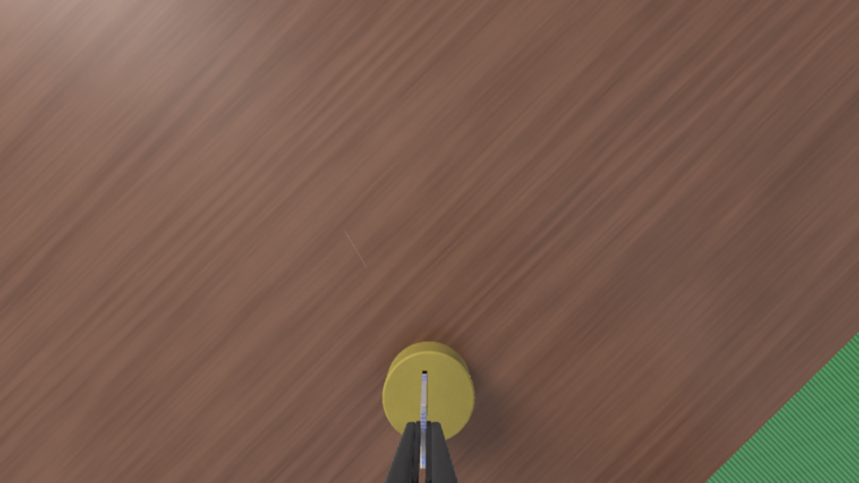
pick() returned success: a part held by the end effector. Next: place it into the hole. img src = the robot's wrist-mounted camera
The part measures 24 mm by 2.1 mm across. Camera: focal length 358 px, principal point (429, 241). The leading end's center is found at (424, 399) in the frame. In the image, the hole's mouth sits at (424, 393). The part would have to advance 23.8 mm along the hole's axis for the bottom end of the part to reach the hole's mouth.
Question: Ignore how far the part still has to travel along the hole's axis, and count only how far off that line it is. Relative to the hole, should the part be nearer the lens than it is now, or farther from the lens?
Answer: Farther

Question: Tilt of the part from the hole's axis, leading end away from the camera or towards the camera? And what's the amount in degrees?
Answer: 0.0°
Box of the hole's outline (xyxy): [422, 370, 427, 416]
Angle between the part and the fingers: 0.0°
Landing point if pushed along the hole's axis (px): (425, 379)
